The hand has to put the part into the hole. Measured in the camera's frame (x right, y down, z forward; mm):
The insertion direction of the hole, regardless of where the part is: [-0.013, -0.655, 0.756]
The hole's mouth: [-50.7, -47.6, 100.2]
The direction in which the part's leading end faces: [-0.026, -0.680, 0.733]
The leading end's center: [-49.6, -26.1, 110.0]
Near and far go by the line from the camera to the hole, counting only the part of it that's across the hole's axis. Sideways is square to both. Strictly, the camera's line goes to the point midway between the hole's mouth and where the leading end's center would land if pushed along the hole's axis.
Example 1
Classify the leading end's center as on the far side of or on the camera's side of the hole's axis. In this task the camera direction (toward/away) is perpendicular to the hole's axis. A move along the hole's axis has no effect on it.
far side
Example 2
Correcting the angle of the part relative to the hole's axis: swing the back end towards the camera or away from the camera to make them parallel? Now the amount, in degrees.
towards, 1°
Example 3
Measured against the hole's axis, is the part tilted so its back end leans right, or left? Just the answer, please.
right
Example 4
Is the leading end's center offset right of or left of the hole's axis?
right
